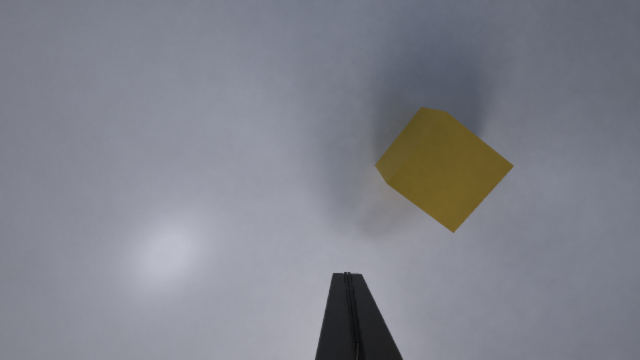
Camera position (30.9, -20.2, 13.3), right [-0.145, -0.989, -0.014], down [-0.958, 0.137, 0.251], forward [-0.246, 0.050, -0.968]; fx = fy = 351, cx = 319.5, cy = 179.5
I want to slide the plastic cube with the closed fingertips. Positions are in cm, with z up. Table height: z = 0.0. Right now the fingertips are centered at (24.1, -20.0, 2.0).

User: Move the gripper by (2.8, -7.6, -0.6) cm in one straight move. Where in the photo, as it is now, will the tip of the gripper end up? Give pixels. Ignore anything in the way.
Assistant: (552, 172)

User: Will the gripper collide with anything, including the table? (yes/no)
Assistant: yes

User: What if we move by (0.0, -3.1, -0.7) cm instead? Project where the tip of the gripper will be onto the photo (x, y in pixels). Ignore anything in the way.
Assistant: (427, 260)
